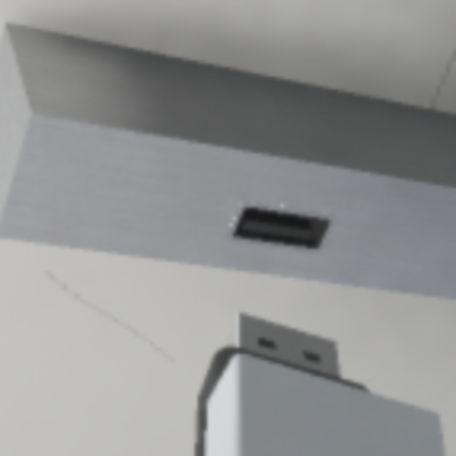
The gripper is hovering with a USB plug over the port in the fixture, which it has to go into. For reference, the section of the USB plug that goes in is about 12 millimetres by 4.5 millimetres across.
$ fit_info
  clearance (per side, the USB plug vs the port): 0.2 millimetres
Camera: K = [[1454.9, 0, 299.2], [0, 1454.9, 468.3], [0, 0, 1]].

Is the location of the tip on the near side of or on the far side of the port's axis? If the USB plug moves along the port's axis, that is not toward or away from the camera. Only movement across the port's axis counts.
near side
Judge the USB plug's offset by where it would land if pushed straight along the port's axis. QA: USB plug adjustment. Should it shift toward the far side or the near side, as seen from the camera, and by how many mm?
Far side, 5.1 mm
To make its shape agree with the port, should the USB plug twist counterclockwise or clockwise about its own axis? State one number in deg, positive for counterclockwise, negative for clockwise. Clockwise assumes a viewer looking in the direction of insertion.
0
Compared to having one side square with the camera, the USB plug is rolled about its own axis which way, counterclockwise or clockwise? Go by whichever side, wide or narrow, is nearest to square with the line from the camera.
clockwise
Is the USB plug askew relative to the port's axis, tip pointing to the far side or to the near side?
far side
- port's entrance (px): (282, 228)
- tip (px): (281, 342)
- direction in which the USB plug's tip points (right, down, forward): [-0.03, -0.56, 0.83]
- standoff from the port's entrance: 23.8 mm
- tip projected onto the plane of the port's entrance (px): (229, 216)
